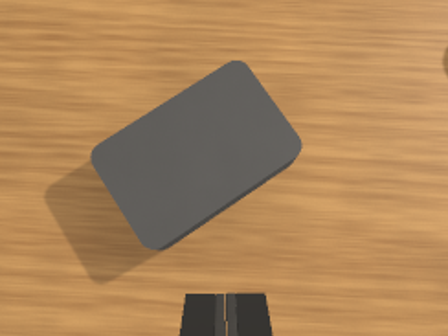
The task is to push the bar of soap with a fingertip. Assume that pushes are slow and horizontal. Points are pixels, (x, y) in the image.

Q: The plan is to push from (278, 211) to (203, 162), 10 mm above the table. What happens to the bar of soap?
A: It slides along with almost no turn.
